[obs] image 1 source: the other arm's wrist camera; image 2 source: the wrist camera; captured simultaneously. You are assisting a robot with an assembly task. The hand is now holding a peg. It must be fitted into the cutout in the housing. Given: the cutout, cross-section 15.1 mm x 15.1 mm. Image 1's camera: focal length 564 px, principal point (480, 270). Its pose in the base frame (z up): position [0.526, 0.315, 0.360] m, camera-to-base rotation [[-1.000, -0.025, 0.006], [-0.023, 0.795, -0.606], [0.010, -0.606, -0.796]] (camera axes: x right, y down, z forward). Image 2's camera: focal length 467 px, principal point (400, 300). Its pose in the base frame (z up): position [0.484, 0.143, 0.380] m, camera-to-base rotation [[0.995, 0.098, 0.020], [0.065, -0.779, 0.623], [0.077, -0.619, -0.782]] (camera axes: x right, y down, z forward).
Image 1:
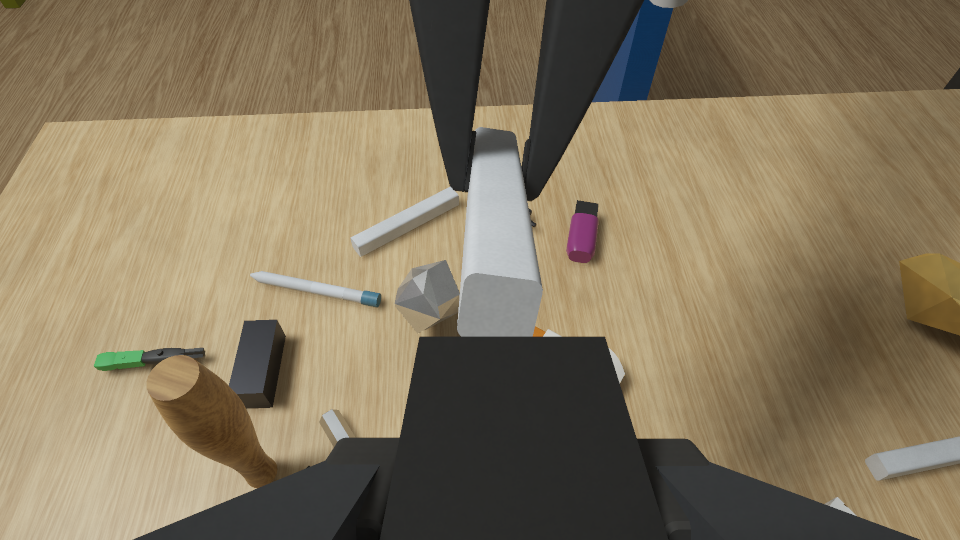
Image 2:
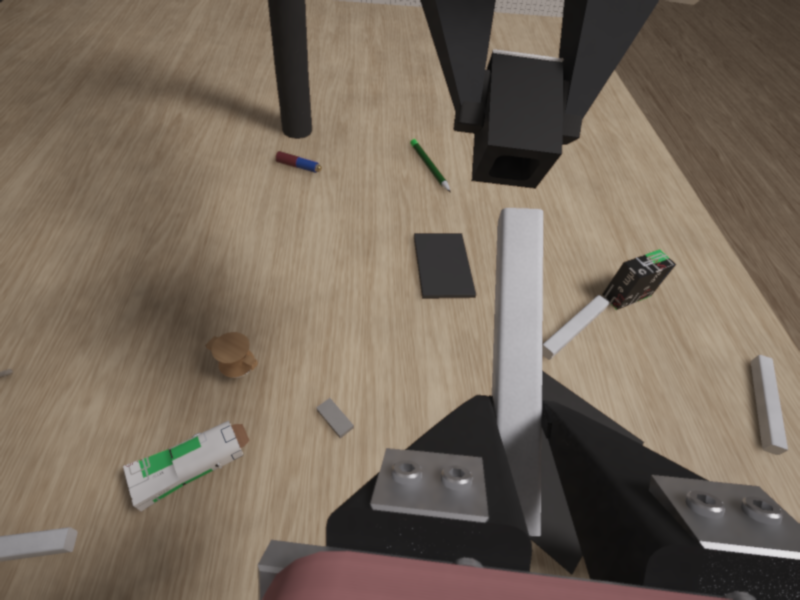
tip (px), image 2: (519, 217)
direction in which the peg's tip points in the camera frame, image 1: [-0.01, 0.48, -0.88]
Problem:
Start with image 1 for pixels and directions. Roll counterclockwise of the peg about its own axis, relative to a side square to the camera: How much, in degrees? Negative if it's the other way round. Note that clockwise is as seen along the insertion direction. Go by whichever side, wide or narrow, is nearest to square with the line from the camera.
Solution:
11
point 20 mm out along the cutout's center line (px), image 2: (511, 222)
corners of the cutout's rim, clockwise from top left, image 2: (498, 154), (543, 159), (527, 181), (486, 176)
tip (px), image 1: (499, 310)
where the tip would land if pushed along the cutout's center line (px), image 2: (521, 163)
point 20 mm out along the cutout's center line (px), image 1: (507, 328)
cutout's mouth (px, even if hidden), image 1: (510, 407)
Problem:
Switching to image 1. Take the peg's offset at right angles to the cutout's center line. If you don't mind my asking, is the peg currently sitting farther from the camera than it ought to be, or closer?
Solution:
closer
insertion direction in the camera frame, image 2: [0.09, -0.97, 0.24]
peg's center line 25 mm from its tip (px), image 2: (517, 290)
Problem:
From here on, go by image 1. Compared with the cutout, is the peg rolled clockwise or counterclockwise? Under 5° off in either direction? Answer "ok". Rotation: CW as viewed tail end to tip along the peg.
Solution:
counterclockwise
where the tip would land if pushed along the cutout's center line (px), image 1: (500, 386)
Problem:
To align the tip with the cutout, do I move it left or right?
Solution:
right
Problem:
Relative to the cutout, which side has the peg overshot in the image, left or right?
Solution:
Left
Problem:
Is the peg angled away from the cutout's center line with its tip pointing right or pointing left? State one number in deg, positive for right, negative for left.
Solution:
0
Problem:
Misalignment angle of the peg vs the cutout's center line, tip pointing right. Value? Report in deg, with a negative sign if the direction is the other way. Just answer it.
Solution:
0
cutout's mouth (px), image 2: (513, 168)
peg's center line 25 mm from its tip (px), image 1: (496, 245)
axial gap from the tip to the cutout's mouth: 19.8 mm
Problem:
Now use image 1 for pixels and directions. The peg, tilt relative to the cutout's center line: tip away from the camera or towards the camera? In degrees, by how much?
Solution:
1° away
